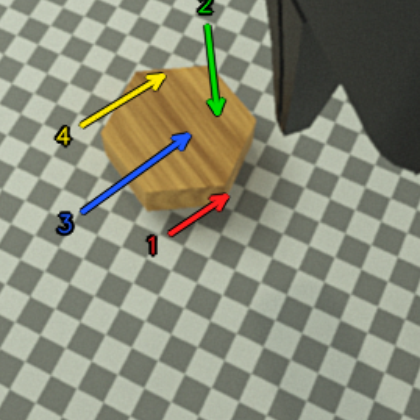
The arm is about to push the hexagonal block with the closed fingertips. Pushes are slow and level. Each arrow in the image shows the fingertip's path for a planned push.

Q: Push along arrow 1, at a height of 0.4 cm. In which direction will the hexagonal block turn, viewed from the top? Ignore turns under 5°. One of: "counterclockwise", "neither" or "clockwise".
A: counterclockwise

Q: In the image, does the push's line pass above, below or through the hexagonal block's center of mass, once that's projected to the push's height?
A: Below it

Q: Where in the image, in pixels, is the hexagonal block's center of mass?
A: [179, 137]

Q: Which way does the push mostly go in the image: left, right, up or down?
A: right

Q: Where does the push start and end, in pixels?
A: From [170, 233] to [225, 196]
